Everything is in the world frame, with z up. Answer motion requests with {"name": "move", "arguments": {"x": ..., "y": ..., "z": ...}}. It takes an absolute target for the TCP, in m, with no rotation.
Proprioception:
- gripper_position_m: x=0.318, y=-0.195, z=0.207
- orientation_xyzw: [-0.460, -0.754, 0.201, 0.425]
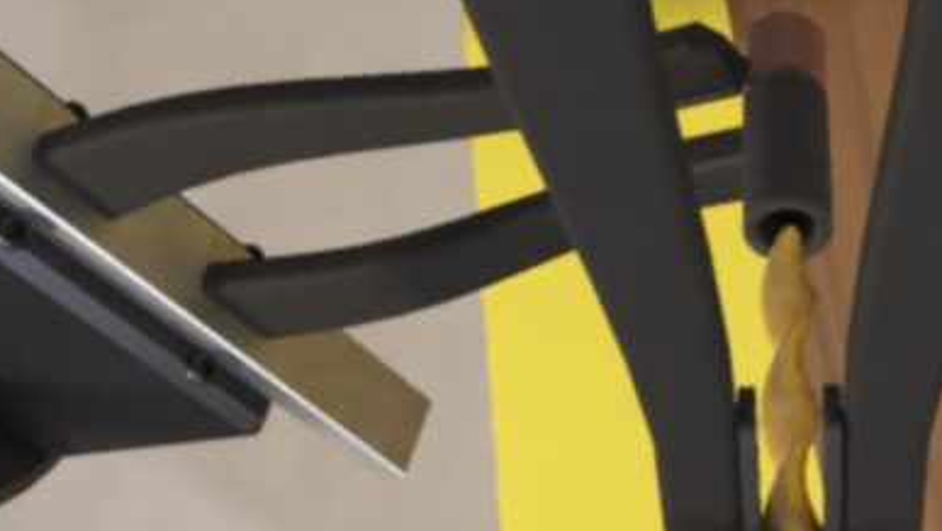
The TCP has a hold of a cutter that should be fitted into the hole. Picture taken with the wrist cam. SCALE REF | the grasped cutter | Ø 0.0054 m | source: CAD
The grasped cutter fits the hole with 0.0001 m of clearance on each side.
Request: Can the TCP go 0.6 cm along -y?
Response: {"name": "move", "arguments": {"x": 0.318, "y": -0.201, "z": 0.207}}
